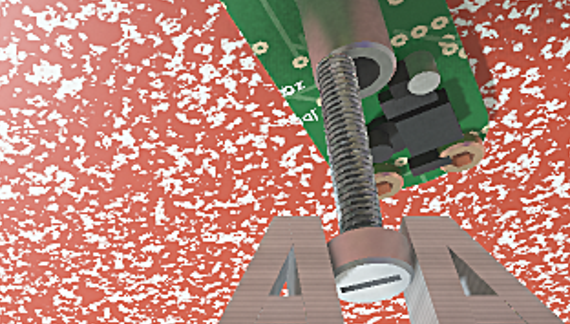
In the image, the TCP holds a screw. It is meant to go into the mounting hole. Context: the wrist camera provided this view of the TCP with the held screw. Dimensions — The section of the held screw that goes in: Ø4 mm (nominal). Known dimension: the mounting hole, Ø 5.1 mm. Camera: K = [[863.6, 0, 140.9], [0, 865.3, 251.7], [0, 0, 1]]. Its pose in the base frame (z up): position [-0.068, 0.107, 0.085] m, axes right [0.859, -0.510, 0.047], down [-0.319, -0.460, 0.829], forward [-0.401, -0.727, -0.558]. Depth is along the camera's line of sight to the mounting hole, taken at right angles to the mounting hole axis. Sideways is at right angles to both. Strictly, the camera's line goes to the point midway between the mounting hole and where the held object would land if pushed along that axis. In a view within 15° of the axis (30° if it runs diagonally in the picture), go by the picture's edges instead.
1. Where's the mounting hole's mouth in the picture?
[355, 74]
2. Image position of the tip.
[335, 66]
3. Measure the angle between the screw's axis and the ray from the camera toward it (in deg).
46 degrees
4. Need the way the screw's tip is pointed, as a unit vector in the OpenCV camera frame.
[0.00, -0.84, 0.54]
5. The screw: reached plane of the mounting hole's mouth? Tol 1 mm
yes
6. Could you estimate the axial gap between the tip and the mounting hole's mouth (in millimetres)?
0.2 mm
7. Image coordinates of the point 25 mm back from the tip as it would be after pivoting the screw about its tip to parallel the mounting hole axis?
[384, 269]
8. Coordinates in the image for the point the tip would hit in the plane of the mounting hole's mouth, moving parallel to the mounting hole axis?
[334, 64]
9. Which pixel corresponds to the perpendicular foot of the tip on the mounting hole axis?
[356, 76]
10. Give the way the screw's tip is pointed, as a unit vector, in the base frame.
[0.06, -0.01, -1.00]
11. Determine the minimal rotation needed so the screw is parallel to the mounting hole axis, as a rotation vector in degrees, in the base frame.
[0, 3, 0]
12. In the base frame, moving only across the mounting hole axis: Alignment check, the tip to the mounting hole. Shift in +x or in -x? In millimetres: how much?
+x, 1.4 mm
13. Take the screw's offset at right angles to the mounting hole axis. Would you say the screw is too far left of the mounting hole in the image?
Yes
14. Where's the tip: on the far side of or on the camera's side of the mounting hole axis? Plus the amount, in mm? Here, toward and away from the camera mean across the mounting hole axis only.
camera's side, 2.4 mm
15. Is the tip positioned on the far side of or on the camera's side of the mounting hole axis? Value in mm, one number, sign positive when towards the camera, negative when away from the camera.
2.4
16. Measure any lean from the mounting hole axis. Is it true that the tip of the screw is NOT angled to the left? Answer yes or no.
yes
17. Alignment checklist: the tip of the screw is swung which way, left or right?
right
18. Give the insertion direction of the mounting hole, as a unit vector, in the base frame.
[0.00, 0.00, -1.00]
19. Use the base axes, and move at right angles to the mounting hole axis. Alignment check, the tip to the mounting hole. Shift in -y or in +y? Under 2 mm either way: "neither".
-y
